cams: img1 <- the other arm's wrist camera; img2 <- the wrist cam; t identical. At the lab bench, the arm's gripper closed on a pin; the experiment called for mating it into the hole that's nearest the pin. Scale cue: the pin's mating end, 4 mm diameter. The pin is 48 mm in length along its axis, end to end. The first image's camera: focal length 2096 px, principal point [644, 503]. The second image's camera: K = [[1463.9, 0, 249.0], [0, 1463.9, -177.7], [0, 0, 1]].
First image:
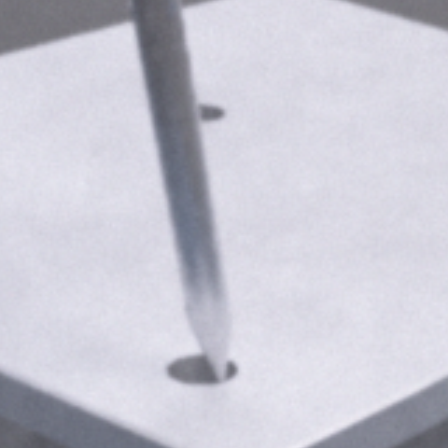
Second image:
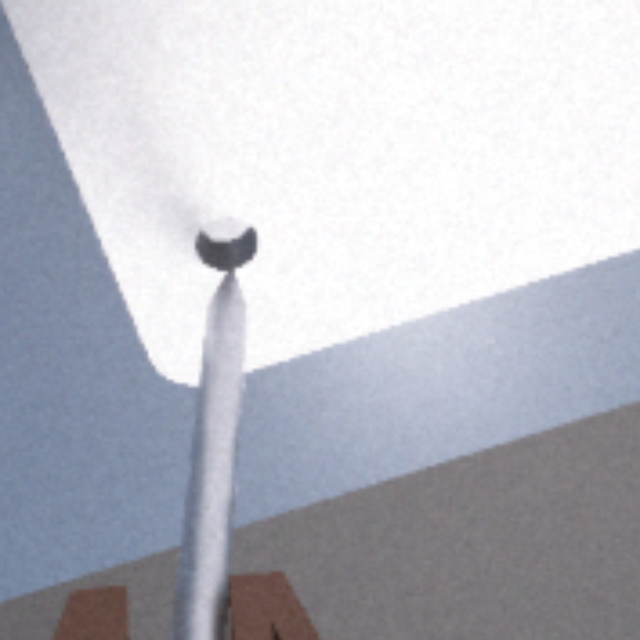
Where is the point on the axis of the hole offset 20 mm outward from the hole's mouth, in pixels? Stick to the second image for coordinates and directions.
[247, 387]

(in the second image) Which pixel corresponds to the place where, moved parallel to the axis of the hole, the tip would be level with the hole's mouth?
[230, 268]

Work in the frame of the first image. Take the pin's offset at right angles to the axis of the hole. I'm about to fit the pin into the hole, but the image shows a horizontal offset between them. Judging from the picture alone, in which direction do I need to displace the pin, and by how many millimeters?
Left, 2 mm.

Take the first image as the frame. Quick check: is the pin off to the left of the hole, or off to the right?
It's off to the right.

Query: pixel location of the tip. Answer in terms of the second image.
[231, 269]

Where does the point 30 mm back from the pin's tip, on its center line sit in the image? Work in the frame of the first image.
[165, 62]

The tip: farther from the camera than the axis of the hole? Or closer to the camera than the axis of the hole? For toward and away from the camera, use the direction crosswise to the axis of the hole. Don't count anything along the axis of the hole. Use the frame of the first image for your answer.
Closer

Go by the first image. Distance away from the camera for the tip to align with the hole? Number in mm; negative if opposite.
2

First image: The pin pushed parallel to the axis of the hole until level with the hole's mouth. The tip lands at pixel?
[221, 381]

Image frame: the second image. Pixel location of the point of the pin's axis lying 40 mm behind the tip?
[200, 612]

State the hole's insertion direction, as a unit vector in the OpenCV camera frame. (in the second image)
[-0.10, -0.35, 0.93]

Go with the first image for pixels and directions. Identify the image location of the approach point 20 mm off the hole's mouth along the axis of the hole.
[197, 158]

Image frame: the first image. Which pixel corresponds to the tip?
[221, 379]

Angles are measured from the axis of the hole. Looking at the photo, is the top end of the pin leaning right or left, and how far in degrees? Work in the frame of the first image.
Left, 8°

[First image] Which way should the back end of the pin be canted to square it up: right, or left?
It should be canted right.

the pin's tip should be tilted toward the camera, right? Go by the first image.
yes

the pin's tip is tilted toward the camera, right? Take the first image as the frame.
no

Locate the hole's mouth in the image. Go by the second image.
[227, 244]

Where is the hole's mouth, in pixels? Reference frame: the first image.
[202, 369]
